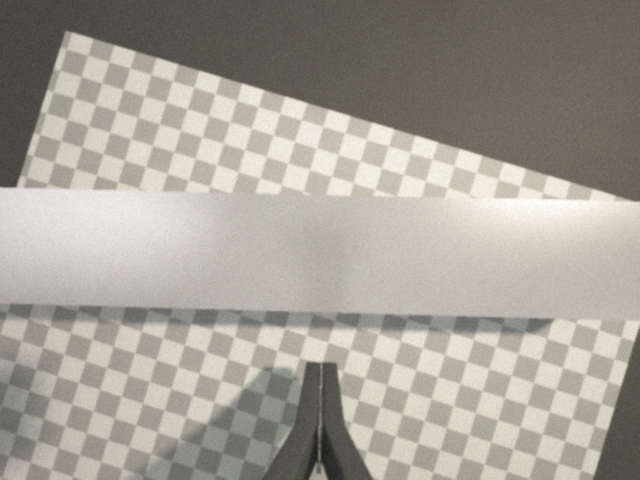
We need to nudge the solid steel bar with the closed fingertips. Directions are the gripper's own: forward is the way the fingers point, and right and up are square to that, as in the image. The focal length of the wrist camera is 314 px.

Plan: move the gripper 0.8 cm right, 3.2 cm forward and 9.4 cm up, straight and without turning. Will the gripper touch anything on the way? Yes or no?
Yes

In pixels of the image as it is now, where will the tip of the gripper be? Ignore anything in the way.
(353, 103)

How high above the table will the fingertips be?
3.5 cm

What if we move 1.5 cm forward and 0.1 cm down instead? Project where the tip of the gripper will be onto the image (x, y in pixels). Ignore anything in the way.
(321, 351)

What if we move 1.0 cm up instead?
(321, 363)

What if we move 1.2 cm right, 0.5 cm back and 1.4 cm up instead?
(357, 368)
